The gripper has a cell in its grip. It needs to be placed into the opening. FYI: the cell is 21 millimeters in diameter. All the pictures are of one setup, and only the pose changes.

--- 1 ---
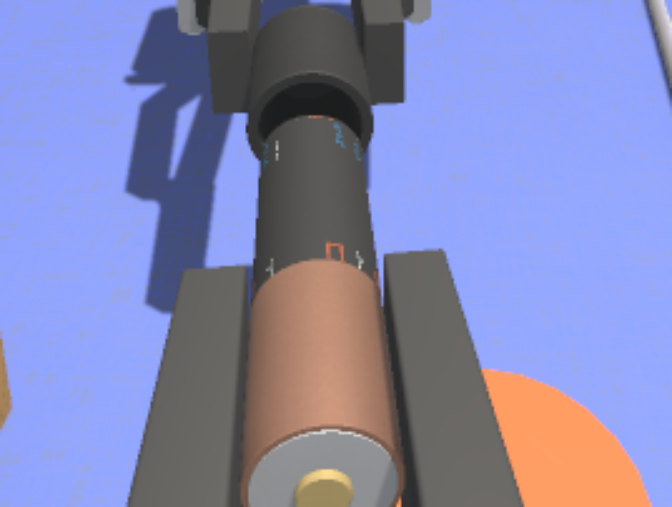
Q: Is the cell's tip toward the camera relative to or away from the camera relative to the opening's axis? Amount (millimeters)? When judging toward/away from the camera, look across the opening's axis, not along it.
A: 0 mm

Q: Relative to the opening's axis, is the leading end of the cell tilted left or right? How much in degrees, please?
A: 0.0°

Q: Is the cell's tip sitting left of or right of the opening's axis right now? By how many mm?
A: 0 mm

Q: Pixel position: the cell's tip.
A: (311,158)

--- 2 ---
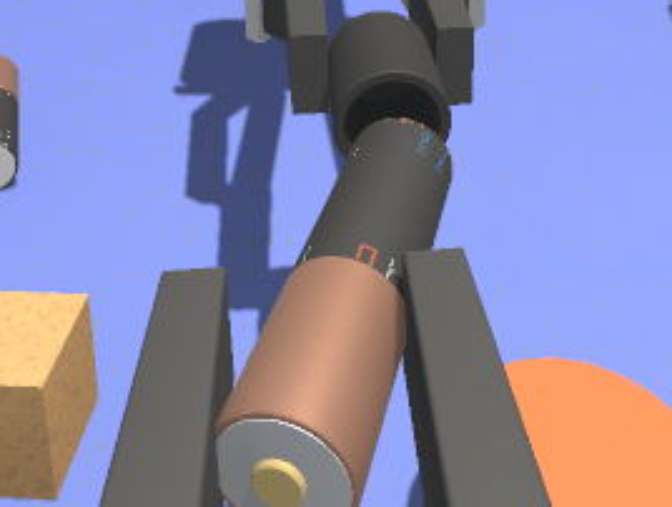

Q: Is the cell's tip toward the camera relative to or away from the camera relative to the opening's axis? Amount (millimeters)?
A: Toward, 5 mm

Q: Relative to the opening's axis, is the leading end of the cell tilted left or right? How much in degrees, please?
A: Right, 19.8°

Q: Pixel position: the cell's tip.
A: (402,162)

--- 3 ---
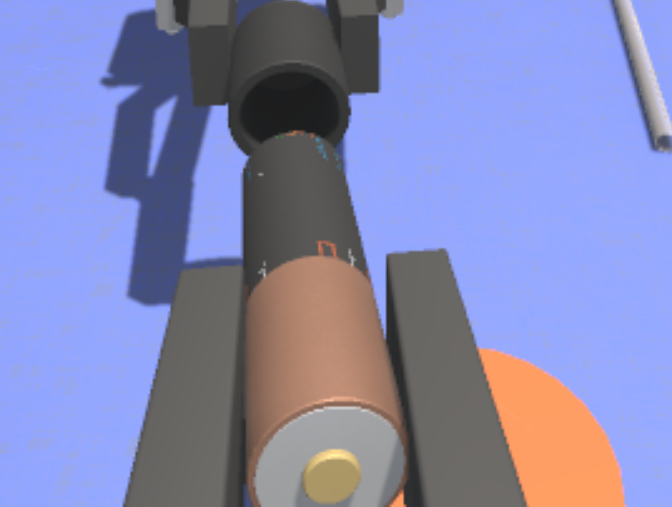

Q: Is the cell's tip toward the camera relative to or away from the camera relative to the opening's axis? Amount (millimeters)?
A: Away, 3 mm

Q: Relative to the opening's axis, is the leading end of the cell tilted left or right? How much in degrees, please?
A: Left, 1.9°

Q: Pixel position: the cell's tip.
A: (293,177)

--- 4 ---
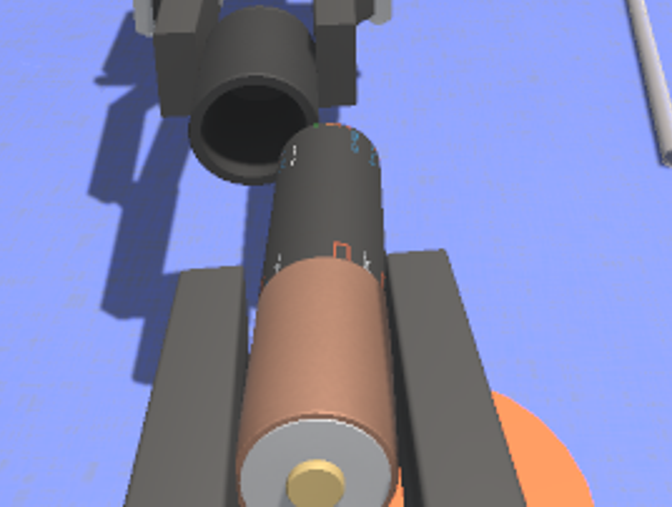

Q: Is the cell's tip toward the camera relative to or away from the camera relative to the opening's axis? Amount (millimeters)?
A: Away, 3 mm

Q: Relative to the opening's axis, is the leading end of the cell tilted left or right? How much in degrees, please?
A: Right, 3.8°

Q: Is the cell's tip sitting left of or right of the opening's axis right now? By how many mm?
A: Right, 16 mm

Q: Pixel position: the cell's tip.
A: (329,167)

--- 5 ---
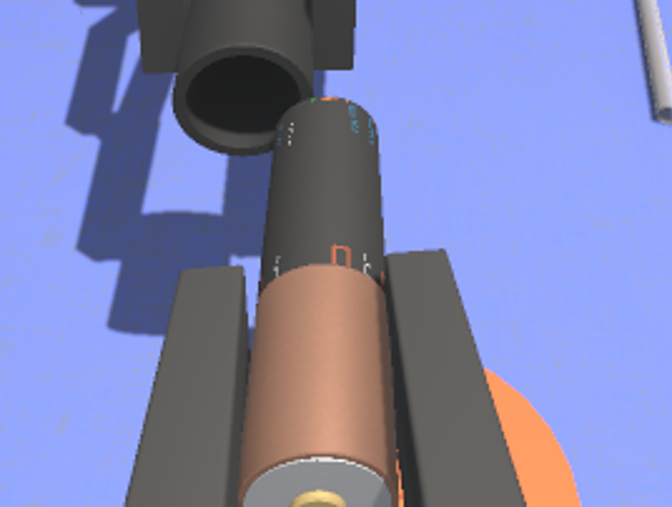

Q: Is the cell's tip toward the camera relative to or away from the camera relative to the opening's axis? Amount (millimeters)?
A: Away, 8 mm

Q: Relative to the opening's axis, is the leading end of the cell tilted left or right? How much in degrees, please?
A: Right, 3.0°

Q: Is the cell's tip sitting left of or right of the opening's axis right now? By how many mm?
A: Right, 17 mm

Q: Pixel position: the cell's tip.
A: (326,136)

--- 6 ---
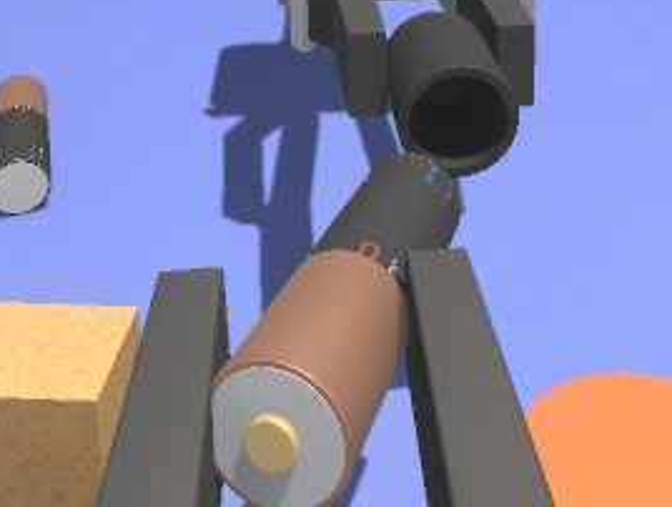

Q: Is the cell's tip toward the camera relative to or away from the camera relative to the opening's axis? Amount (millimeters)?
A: Away, 5 mm

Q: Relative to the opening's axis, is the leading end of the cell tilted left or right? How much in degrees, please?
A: Right, 18.8°

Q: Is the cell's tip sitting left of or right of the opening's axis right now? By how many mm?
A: Left, 15 mm

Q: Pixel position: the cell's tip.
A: (411,202)

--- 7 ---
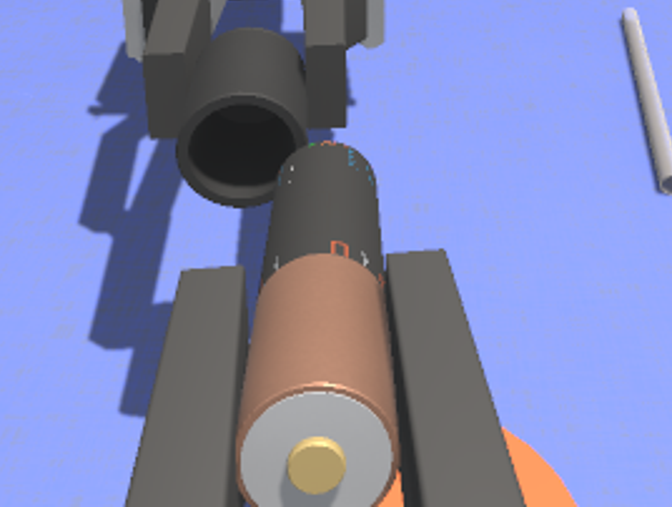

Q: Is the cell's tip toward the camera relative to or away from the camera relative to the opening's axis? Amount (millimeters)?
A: Away, 4 mm

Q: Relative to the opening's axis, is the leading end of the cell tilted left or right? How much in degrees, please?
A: Right, 3.3°

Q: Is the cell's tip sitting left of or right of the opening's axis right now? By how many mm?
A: Right, 18 mm

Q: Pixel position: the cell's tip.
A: (326,188)

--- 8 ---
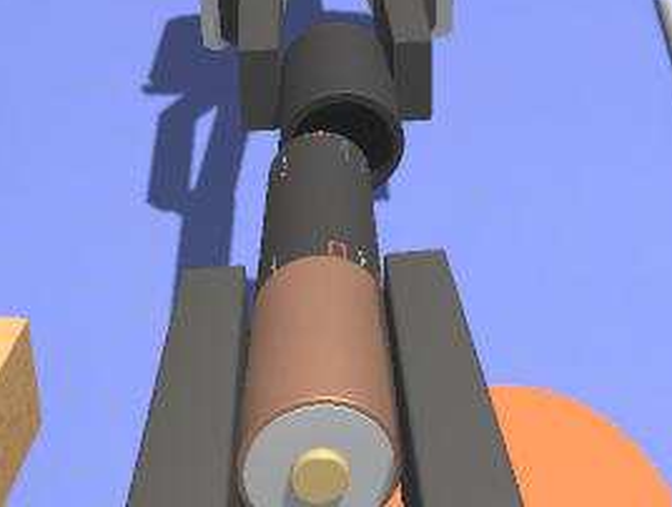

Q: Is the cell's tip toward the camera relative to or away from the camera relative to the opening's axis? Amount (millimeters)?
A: Toward, 1 mm

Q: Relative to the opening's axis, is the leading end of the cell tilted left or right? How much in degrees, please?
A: Right, 1.3°

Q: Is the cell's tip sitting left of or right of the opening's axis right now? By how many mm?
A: Left, 5 mm

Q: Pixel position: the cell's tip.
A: (319,177)
